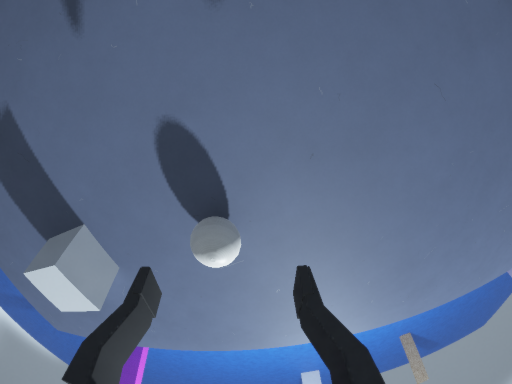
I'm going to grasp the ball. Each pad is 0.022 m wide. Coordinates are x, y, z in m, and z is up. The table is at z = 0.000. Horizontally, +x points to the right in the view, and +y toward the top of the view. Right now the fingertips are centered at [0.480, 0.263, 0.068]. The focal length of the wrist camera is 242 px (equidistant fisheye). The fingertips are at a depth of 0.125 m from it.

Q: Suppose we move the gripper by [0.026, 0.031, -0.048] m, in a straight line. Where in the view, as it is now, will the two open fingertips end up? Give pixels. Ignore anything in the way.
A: [205, 191] and [326, 187]

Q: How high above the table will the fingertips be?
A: 0.020 m

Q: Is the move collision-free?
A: Yes.
